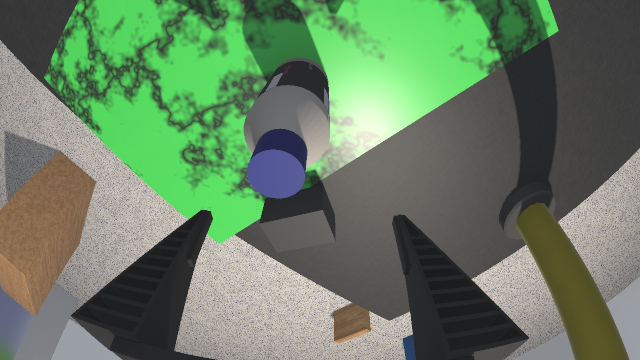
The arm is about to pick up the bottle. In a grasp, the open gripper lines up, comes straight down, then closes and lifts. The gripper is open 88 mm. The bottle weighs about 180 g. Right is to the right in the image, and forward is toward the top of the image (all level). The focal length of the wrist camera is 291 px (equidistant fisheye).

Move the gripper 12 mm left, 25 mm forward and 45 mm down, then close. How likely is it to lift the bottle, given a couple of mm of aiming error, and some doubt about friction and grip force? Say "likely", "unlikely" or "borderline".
borderline
